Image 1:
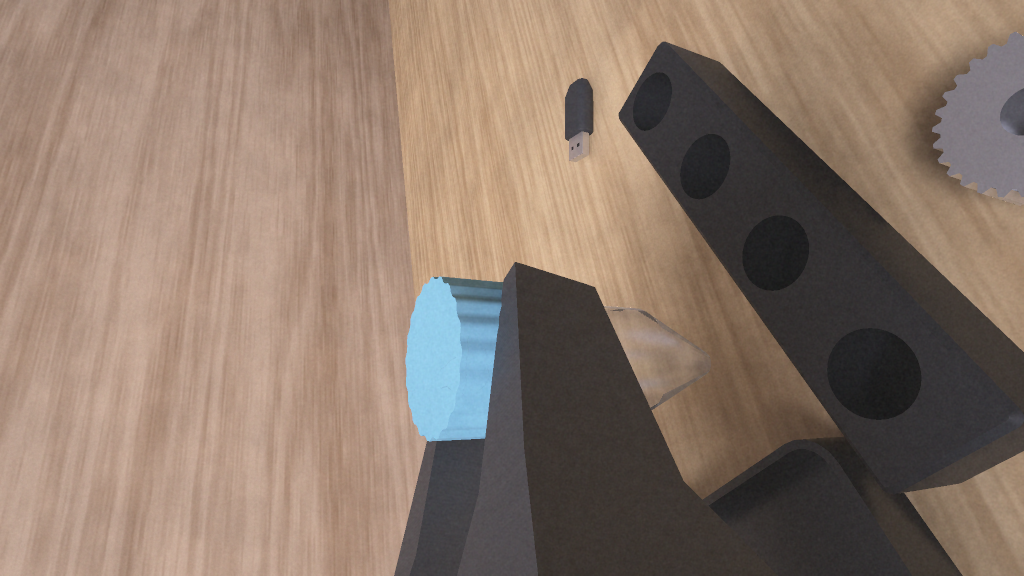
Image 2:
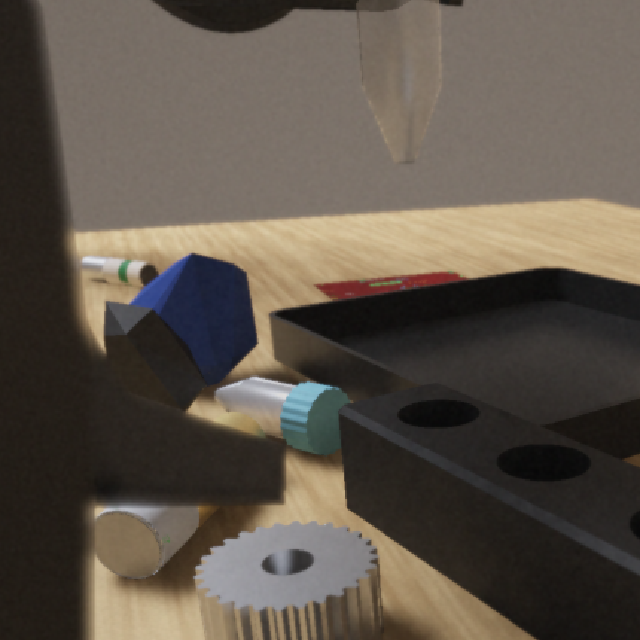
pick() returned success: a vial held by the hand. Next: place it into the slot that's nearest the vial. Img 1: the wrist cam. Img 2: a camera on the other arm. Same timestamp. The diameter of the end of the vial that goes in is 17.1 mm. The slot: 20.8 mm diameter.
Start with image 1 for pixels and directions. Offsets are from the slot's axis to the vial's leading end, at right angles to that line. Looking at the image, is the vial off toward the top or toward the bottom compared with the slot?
It's off toward the top of the image.
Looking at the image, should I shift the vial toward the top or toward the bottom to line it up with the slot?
Shift it toward the bottom of the image.
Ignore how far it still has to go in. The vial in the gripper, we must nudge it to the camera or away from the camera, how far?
Away from the camera, 5 mm.
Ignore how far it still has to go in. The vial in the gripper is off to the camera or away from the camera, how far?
To the camera, 5 mm.
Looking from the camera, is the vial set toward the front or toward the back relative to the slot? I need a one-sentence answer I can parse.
It is set toward the front.
